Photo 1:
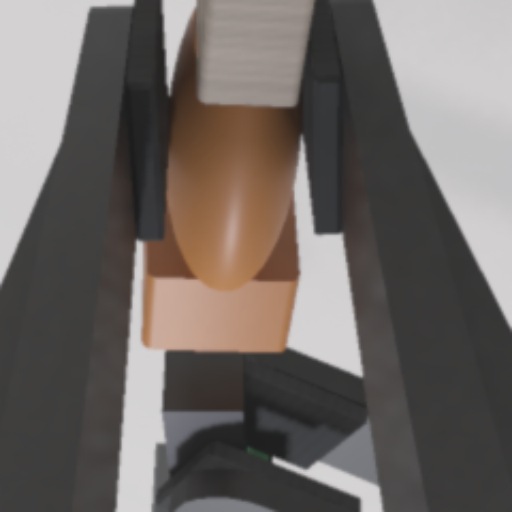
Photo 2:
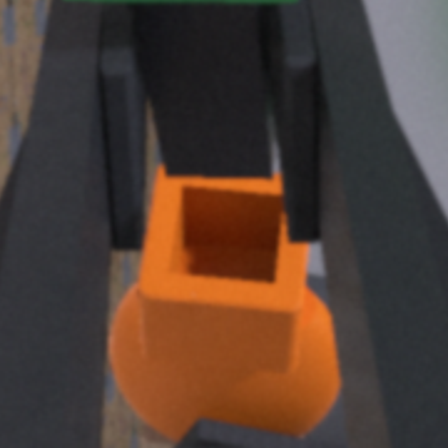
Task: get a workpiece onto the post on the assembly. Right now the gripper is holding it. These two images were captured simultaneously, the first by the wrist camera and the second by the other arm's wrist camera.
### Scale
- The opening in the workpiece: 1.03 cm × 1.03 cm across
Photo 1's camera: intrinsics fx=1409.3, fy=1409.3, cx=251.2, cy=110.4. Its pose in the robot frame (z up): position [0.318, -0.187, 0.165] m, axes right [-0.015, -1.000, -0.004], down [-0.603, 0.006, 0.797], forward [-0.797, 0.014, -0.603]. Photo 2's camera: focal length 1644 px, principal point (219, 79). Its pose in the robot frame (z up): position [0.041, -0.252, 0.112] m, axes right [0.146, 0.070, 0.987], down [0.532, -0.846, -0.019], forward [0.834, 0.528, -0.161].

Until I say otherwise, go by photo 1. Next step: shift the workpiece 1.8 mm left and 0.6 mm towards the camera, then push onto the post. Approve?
Not yet. Swing the workpiece's rear end 7 deg left and 4 deg towards the camera, pivoting on its leading end. Turn it 2 deg clockwise, as seen from its rear end. Then make that move, and push it straight on.

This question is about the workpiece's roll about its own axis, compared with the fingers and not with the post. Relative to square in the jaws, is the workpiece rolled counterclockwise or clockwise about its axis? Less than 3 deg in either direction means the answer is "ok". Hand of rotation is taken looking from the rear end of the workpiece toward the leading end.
ok

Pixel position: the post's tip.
(203, 376)

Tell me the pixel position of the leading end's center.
(213, 293)

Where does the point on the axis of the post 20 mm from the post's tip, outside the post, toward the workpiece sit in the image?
(195, 281)

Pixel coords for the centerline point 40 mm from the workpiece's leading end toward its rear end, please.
(246, 21)

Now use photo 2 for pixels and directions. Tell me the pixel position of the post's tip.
(222, 131)

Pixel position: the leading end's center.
(227, 233)

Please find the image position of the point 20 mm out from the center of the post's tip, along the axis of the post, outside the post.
(238, 234)

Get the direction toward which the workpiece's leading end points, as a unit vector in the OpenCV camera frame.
[0.00, -0.62, -0.79]

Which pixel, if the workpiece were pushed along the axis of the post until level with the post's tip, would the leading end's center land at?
(213, 148)

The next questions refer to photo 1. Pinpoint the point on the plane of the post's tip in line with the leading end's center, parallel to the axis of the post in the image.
(217, 370)
